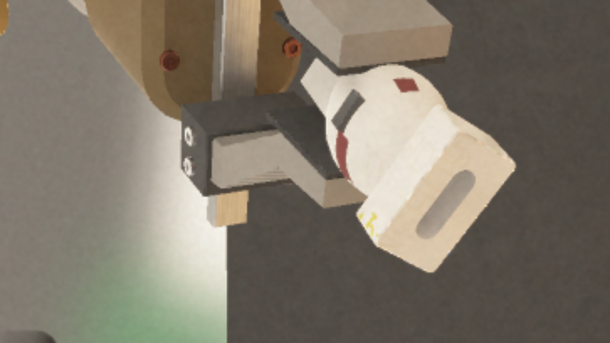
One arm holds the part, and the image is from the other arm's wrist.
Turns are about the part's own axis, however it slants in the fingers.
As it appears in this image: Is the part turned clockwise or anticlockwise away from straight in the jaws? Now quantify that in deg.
Clockwise, 31°
